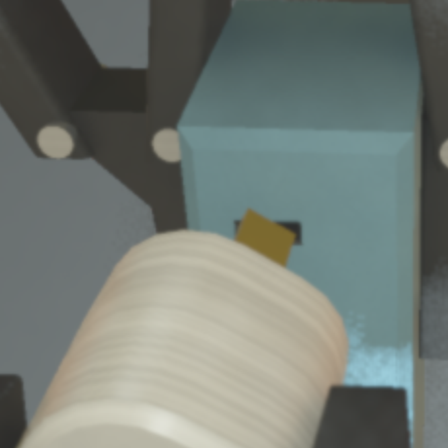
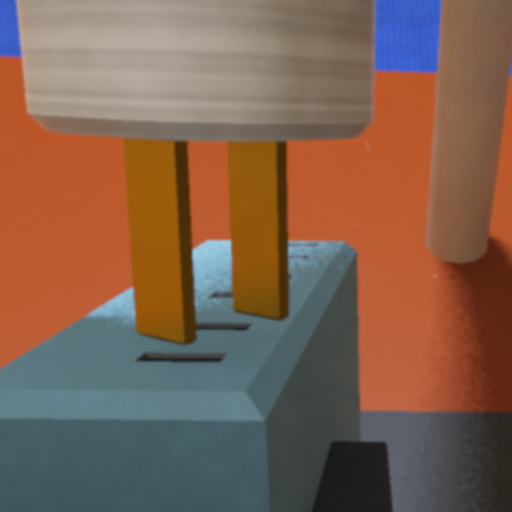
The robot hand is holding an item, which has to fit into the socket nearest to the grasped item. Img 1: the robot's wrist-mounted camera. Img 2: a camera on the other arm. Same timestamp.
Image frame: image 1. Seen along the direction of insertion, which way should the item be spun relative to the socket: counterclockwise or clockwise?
It should be spun counterclockwise.
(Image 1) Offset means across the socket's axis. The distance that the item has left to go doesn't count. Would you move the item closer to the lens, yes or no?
No
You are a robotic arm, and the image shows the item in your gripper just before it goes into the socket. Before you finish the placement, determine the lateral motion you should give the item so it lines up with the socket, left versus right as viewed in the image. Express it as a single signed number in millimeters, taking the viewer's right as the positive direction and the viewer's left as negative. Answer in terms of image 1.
+3.6 mm
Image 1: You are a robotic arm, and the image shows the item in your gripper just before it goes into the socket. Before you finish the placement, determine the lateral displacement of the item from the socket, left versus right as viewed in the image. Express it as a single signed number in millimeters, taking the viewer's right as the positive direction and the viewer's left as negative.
-3.6 mm
